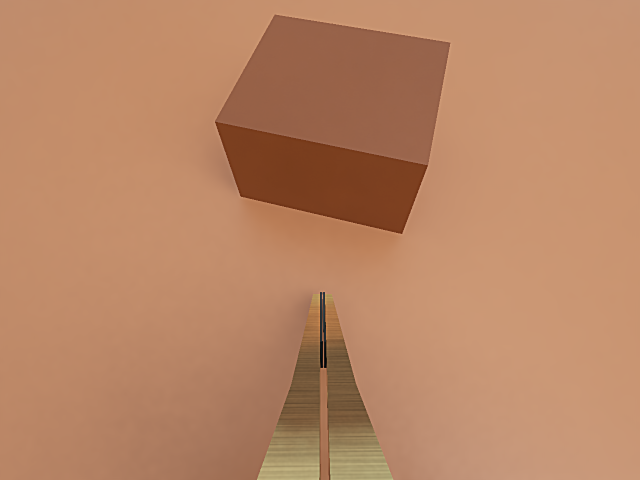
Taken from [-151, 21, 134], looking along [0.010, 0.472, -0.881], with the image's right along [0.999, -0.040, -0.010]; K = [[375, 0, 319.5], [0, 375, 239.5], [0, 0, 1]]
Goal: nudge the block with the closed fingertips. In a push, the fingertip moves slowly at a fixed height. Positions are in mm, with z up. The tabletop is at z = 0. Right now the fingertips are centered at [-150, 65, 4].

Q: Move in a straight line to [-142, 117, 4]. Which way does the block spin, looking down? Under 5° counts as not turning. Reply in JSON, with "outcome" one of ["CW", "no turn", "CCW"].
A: {"outcome": "no turn"}

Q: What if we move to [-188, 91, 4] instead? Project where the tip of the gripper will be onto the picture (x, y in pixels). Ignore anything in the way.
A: [223, 242]

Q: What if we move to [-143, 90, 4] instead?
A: [337, 241]

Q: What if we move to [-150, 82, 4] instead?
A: [320, 261]

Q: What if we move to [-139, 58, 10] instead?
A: [355, 315]

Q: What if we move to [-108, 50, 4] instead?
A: [445, 341]
